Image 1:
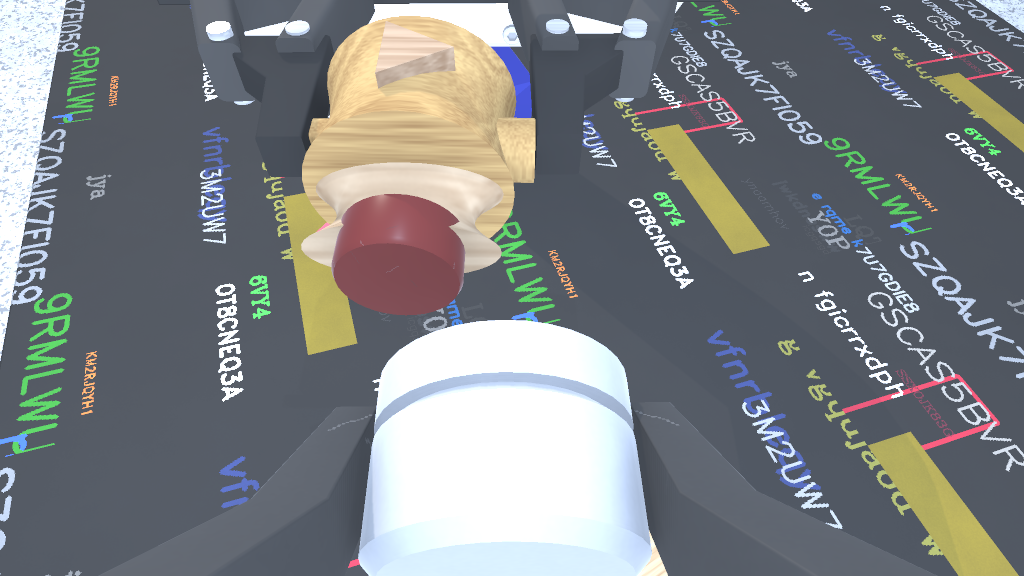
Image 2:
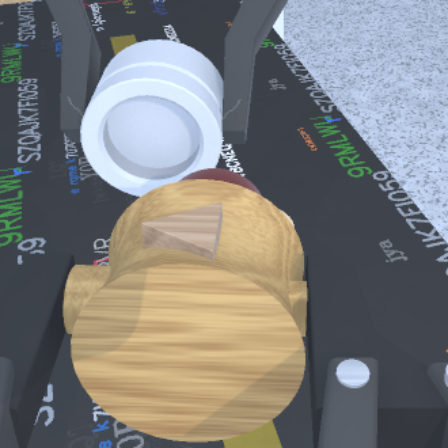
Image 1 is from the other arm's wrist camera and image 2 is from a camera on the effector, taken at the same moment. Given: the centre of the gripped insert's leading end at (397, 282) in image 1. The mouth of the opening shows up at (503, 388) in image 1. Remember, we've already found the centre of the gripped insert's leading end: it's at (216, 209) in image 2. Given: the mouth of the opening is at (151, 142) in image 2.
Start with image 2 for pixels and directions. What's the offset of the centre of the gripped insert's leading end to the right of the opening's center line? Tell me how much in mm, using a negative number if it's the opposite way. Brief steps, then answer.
Leading end at (216, 209), opening at (151, 142)
Gap along the axis ≈ 21.0 mm
Pushed straight in, it lands at (222, 155)
Its miss has a component of 72.8 px to the right
Scale that way ≈ 4.37 px/mm
Offset = 72.8 / 4.37 = 16.7 mm
Final answer: +16.7
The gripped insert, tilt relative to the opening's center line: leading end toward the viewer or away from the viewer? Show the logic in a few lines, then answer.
Leading end at (216, 209)
30 mm back along its center line: (198, 305)
If it were straight, that would be at (205, 313)
The difference has a component of 7.5 px toward the viewer
At about 4.37 px/mm, that's 7.5 / 4.37 = 1.7 mm
Its rear end leans asin(1.7 / 30) = 3° that way, so its leading end points away from the viewer
Final answer: Away
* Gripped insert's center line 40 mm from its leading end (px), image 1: (421, 109)
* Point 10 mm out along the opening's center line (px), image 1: (502, 326)
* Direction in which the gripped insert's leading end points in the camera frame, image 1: [-0.02, 0.82, -0.57]
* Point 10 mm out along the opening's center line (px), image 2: (144, 165)
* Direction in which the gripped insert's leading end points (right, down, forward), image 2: [0.01, -0.44, 0.90]
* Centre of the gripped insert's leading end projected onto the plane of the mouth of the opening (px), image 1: (383, 402)
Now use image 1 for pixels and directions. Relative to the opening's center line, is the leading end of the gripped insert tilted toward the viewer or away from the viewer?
Away
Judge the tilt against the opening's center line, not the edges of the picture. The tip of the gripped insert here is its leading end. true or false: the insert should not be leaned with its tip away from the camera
true
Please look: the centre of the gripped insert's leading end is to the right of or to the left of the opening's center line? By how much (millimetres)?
Left, 15.9 mm
